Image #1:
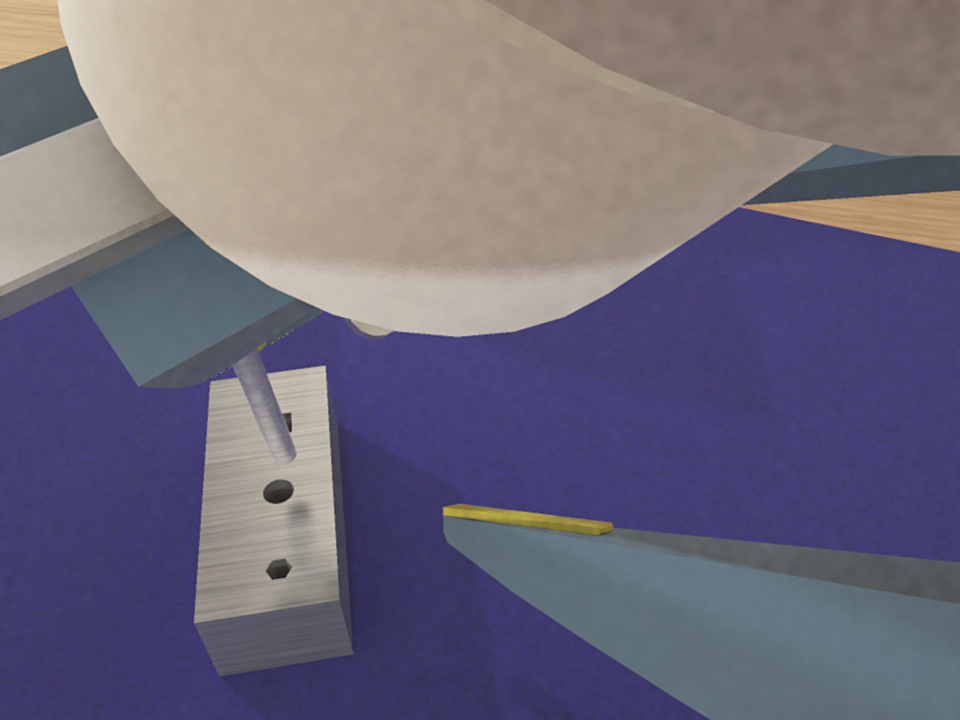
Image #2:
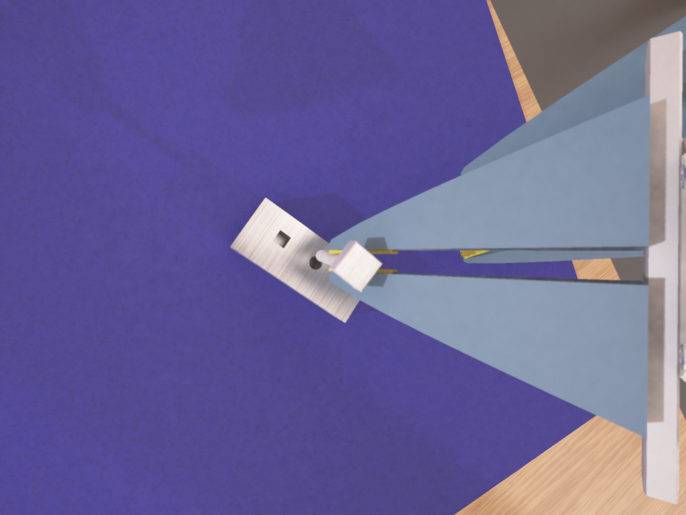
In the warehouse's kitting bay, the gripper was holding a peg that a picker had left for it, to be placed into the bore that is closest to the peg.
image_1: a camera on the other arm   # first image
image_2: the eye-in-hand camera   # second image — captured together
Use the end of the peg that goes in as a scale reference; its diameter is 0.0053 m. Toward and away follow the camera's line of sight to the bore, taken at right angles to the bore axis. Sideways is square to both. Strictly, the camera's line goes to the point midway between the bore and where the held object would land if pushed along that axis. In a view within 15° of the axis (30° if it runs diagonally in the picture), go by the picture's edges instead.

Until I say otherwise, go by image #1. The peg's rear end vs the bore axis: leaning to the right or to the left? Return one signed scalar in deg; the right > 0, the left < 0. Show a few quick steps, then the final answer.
Tip at [284, 456]
20 mm back along its center line: [258, 391]
If it were straight, that would be at [266, 389]
The difference has a component of 7.7 px to the left
At about 5.3 px/mm, that's 7.7 / 5.3 = 1.5 mm
Its rear end leans asin(1.5 / 20) = 4° that way, so its tip points to the right
=> -4
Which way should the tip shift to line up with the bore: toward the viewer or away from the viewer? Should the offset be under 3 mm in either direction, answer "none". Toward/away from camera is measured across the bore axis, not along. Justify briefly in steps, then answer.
Image #1: tip at [284, 456], bore at [278, 491]
Image #2: tip at [321, 255], bore at [315, 262]
Let g be the gap along the axis, d the offset away from image #1's camera, and s the offset to the right in image #1
s ≈ 3.3 mm
In image #1 it looks 6.6 mm out along the axis: 0.65 g + 0.76 d - 0.01 s = 6.6
In image #2 it looks 2.3 mm out along the axis: 0.22 g - 0.92 d + 0.34 s = 2.3
Solving: g = 9.1 mm, d = 0.9 mm
=> none
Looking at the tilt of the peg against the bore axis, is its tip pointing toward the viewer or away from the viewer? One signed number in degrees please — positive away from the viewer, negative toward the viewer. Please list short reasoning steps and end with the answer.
If it were straight, the peg would be seen about 42° from end-on
It's seen about 42° from end-on
Its rear end leans 42 - 42 = 0°
=> 0
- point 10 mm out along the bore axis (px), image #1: [269, 461]
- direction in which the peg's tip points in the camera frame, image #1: [0.10, 0.70, 0.71]
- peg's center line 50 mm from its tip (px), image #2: [351, 264]
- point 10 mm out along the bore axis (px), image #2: [320, 263]
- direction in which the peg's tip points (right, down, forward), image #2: [-0.26, -0.06, 0.96]
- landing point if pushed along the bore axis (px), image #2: [316, 255]
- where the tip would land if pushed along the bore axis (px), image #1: [292, 483]
